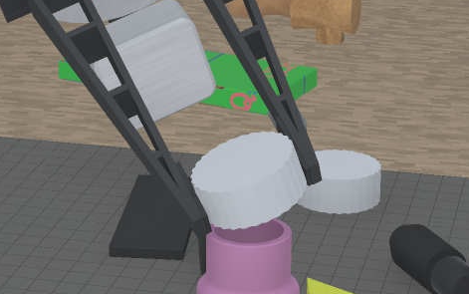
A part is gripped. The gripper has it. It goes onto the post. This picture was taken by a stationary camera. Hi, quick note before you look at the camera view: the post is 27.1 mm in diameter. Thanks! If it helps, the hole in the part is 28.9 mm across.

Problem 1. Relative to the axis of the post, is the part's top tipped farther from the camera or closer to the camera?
Closer
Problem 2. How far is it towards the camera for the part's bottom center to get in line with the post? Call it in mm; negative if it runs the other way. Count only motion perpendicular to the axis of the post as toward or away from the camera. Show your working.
Bottom at (255, 197), post at (248, 229)
Gap along the axis ≈ 10.2 mm
Pushed straight on, it lands at (255, 227)
Its miss has a component of 2.0 px farther from the camera
Scale that way ≈ 1.21 px/mm
Offset = 2.0 / 1.21 = 1.7 mm
Answer: 1.7
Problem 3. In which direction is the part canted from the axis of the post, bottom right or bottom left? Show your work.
Bottom at (255, 197)
10 mm back along its center line: (245, 171)
If it were straight, that would be at (256, 167)
The difference has a component of 10.5 px left
At about 3.18 px/mm, that's 10.5 / 3.18 = 3.3 mm
Its top leans asin(3.3 / 10) = 19° that way, so its bottom points right
Answer: Right
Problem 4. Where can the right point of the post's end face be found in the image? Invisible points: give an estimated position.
(289, 230)
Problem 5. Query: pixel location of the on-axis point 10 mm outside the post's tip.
(249, 200)
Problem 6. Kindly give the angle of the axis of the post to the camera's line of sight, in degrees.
68
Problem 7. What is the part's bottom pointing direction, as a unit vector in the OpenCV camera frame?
[0.32, 0.87, 0.39]
